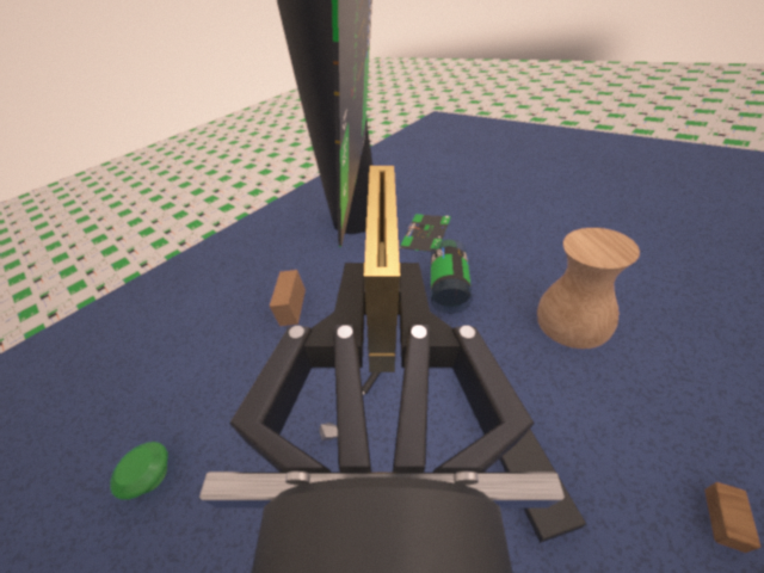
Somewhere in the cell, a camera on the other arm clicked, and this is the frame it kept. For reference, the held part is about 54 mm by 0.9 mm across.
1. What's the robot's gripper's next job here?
Swing the held part's back end 5° to the left and 10° away from the viewer, pivoting on its tip. Twist it 5° anticlockwise, as seen from its back end. Shift the held part 9 mm to the right and 3 mm toward the viewer. Then slide it straight in.
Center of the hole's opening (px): (381, 209)
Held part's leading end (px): (353, 182)
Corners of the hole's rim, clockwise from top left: (379, 170), (384, 170), (385, 264), (378, 264)
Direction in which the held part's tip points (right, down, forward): [-0.09, 0.57, 0.81]
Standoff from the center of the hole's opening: 8 mm
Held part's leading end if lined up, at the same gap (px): (381, 186)
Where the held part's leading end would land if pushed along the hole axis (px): (355, 206)
